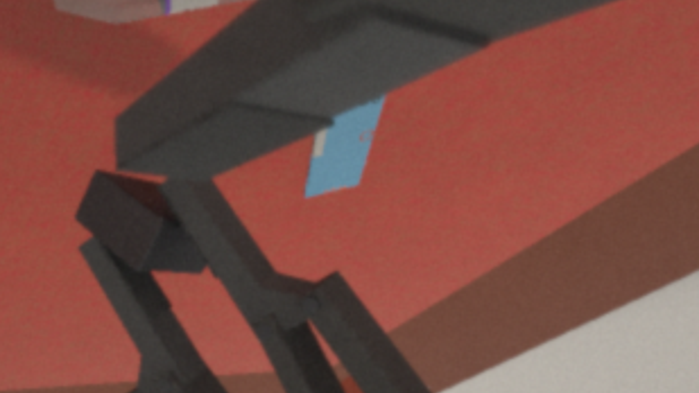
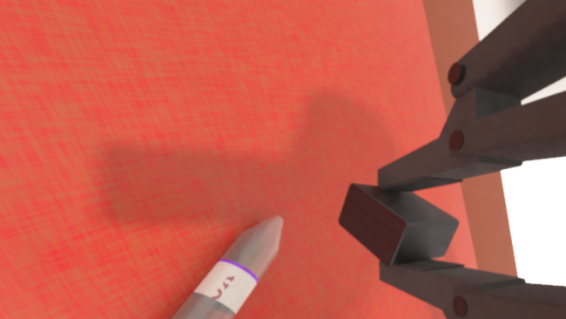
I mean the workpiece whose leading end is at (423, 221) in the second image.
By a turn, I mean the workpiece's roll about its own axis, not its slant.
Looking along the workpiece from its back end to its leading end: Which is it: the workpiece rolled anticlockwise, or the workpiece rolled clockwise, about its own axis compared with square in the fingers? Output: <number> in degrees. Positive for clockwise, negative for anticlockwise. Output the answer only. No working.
+29
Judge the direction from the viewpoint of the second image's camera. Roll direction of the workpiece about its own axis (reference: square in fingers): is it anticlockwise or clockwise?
Clockwise
